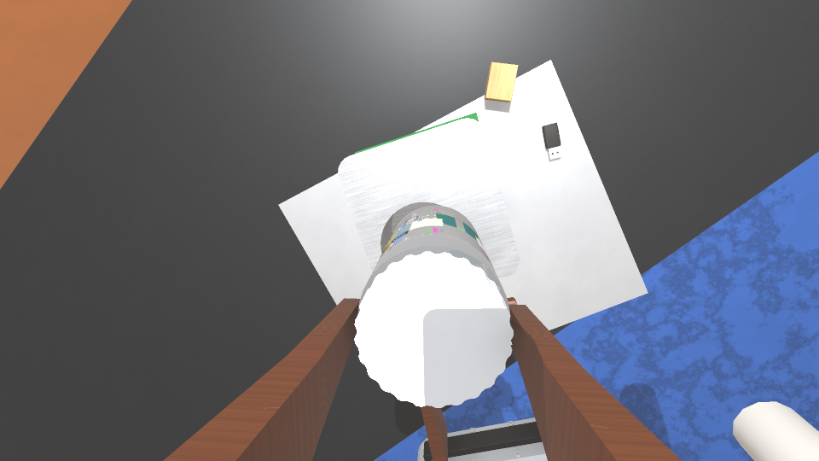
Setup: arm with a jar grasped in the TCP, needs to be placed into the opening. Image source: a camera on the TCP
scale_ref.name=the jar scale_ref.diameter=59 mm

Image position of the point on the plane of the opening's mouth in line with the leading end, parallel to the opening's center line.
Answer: (435, 246)

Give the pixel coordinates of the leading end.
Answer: (434, 248)

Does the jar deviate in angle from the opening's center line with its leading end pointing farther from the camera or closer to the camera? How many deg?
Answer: 4° farther

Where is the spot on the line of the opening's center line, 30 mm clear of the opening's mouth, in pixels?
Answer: (420, 260)

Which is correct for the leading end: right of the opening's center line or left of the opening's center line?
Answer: right

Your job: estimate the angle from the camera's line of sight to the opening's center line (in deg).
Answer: 18

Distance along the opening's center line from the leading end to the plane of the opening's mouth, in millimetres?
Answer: 5.4 mm

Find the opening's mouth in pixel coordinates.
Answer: (424, 245)

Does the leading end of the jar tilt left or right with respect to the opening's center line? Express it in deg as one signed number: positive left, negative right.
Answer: +2

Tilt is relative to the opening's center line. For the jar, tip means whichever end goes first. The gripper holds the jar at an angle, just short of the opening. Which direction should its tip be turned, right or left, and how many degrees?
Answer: Right, 2 degrees

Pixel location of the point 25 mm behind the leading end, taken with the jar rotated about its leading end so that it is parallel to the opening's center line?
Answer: (432, 261)

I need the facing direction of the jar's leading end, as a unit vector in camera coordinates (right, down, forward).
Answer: [0.07, -0.19, 0.98]
